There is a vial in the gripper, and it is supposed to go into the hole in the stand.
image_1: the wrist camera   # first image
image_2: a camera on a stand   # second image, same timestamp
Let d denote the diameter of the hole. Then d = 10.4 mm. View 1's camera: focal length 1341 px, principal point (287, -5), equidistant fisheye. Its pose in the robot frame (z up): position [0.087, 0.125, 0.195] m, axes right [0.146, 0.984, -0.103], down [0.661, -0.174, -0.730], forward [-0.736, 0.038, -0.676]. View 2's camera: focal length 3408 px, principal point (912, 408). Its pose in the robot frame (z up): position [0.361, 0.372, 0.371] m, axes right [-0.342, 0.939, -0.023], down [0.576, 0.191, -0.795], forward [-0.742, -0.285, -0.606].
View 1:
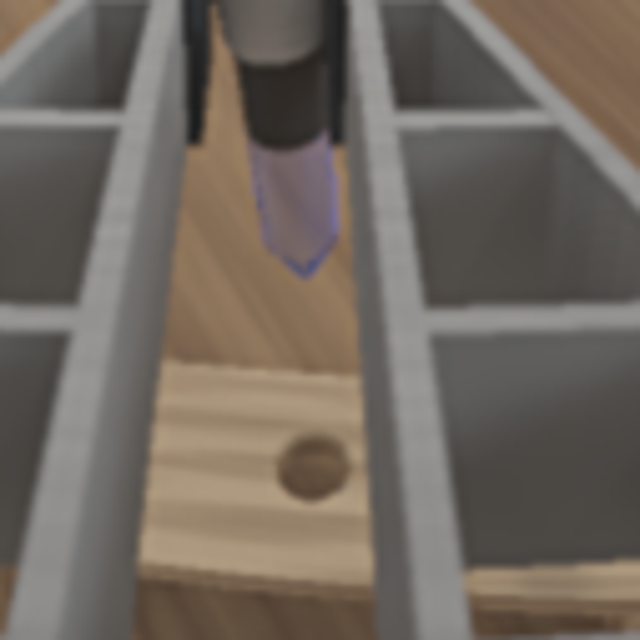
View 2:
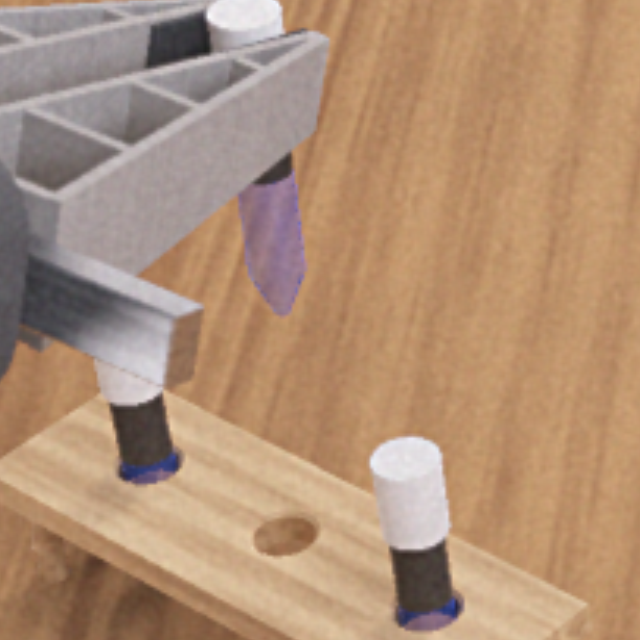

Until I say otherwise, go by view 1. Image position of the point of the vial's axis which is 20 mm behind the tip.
(291, 160)
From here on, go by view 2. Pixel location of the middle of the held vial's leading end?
(282, 312)
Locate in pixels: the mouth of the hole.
(283, 533)
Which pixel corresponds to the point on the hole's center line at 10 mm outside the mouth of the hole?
(275, 485)
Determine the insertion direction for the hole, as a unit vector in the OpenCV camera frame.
[0.02, 0.79, 0.61]
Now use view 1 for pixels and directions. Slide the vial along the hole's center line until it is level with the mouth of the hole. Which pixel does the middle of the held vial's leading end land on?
(333, 436)
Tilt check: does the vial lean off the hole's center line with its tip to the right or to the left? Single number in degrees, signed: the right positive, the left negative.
-1
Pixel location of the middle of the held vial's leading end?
(305, 271)
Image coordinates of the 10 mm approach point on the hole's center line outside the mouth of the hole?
(305, 435)
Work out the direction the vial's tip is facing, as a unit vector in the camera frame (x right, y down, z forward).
[0.09, 0.75, 0.65]
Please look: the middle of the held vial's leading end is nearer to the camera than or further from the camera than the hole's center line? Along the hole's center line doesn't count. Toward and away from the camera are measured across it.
Further
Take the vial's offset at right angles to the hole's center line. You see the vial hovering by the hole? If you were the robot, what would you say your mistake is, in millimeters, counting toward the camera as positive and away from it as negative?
-4.4 mm
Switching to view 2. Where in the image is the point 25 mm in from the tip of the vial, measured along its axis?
(265, 176)
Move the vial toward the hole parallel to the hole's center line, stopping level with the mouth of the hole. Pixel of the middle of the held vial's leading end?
(317, 521)
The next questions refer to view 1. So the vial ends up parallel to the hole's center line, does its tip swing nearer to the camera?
No
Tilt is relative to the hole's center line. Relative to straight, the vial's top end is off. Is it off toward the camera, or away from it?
away
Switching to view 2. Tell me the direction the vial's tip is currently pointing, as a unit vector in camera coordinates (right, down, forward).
[0.00, 0.81, 0.59]
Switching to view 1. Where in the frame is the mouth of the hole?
(311, 467)
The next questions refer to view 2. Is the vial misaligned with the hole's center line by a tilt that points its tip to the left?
Yes
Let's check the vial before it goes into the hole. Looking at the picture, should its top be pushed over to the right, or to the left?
Left
